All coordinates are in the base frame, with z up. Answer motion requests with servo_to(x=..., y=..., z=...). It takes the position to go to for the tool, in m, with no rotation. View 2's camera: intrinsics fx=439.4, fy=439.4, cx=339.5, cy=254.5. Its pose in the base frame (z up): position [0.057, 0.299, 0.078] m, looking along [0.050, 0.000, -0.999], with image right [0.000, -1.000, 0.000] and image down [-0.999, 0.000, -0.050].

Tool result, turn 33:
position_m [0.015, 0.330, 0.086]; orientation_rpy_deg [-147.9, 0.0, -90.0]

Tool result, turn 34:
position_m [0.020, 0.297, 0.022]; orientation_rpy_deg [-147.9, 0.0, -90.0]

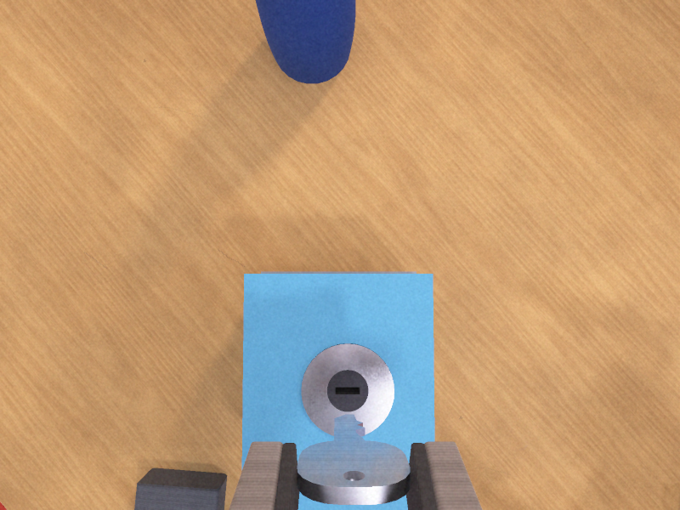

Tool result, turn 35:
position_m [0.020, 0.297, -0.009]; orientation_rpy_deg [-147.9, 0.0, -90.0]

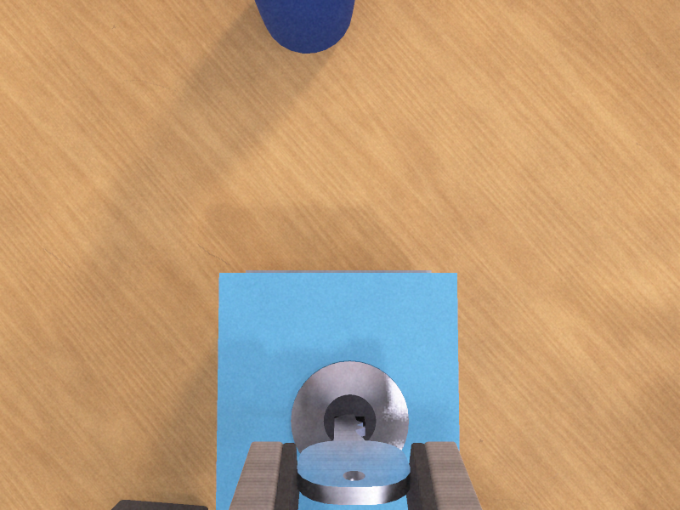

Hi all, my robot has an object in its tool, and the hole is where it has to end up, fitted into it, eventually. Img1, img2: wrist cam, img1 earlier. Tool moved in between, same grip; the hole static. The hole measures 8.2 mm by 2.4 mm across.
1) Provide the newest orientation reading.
[-147.9, 0.0, -90.0]
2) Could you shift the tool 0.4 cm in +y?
servo_to(x=0.020, y=0.301, z=-0.009)
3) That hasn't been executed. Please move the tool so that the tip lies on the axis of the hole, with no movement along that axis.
servo_to(x=0.019, y=0.297, z=-0.009)
